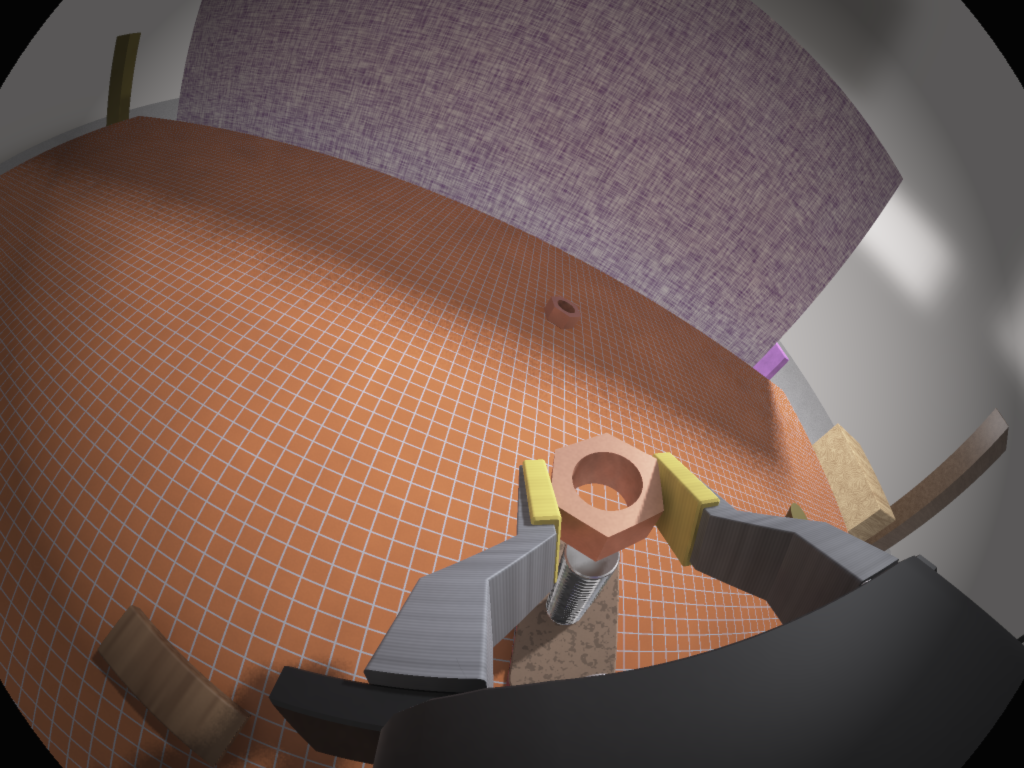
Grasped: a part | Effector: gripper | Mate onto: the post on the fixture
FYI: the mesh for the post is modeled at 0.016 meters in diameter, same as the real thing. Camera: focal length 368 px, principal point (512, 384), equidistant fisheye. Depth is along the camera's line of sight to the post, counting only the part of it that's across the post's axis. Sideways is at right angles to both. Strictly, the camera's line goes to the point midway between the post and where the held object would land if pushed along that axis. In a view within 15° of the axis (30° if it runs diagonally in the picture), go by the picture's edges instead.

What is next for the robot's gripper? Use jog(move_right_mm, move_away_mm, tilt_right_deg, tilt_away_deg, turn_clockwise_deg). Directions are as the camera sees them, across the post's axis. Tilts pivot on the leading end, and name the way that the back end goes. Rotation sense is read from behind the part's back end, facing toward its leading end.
jog(3.4, -6.3, 0, 0, 0)
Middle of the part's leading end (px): (597, 509)
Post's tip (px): (592, 552)
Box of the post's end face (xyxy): [566, 529, 618, 576]
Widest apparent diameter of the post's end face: 53 px
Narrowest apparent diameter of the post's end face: 47 px
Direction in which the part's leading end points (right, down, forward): [-0.01, 0.77, 0.64]
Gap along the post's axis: 11 mm
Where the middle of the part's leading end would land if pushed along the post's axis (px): (589, 529)
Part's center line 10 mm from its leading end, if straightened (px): (604, 488)
